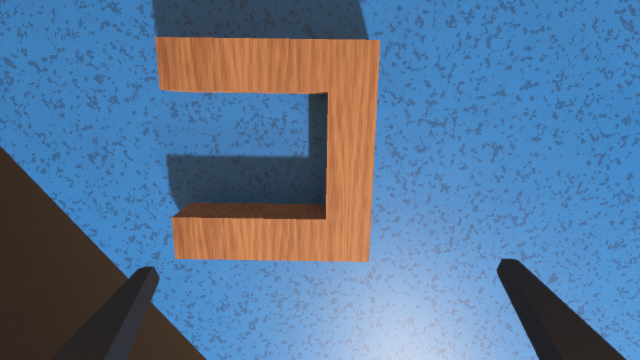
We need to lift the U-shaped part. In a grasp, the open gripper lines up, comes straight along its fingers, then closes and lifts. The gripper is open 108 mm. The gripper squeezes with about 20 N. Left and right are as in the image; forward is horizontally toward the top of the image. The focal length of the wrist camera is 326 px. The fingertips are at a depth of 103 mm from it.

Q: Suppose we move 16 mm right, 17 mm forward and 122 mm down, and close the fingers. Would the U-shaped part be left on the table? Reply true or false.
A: false

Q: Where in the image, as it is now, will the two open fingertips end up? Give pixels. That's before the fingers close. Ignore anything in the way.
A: [267, 159] and [429, 154]

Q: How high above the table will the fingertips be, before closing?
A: 20 mm

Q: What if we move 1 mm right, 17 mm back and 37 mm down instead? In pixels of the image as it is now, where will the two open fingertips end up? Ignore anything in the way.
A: [205, 265] and [451, 260]

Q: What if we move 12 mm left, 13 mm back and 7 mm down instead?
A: [137, 296] and [450, 289]
